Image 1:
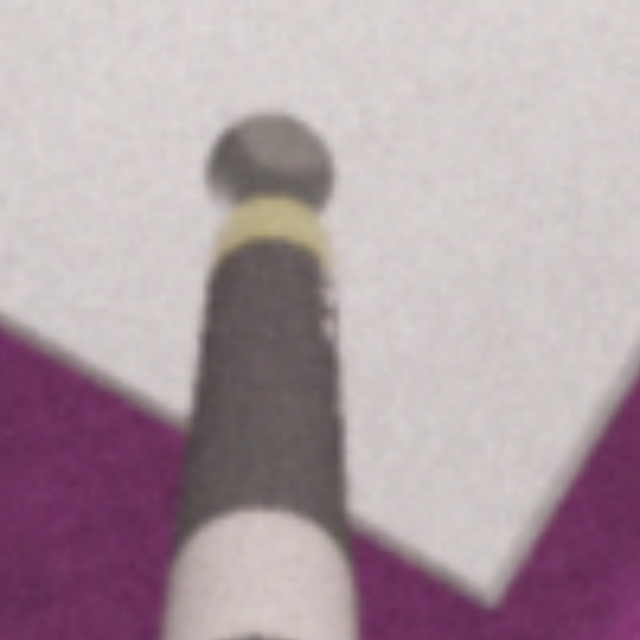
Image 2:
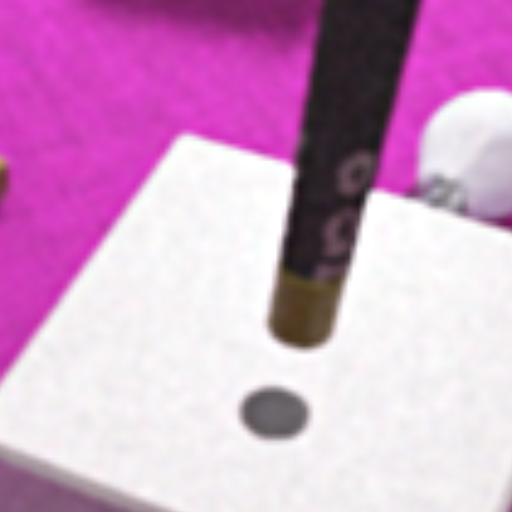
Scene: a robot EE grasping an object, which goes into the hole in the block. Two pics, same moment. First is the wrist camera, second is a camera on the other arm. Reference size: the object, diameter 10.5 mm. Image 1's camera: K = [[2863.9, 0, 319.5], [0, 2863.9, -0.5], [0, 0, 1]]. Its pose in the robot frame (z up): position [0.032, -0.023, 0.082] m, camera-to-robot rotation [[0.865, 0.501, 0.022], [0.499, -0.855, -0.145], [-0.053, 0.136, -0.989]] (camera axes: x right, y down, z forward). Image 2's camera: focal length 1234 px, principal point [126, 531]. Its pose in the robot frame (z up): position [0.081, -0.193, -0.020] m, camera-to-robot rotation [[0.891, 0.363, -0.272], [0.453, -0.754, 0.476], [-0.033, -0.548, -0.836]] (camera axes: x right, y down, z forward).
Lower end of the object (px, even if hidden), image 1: [272, 256]
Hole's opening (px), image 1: [269, 175]
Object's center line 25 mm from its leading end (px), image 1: [269, 337]
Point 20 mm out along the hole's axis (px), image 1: [253, 222]
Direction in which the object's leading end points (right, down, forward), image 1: [-0.01, -0.15, 0.99]
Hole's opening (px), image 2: [274, 413]
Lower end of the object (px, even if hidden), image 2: [299, 328]
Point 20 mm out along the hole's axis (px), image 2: [284, 326]
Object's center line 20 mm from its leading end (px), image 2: [322, 223]
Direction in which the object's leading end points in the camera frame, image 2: [-0.03, 0.54, 0.84]
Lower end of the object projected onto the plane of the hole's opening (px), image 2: [287, 424]
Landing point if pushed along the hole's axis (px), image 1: [289, 202]
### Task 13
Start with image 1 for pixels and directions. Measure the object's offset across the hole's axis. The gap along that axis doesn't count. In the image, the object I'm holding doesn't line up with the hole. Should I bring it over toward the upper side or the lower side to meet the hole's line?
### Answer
upper
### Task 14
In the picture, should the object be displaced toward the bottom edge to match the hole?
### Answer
No
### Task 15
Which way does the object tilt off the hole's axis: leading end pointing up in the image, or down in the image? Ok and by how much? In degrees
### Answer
1° up
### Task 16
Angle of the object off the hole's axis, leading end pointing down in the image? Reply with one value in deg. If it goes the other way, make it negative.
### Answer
-1
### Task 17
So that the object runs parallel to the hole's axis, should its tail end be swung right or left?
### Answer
Left
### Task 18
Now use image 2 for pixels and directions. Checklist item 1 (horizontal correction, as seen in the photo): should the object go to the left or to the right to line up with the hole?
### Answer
Left
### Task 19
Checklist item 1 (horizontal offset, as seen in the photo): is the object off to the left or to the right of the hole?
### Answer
Right
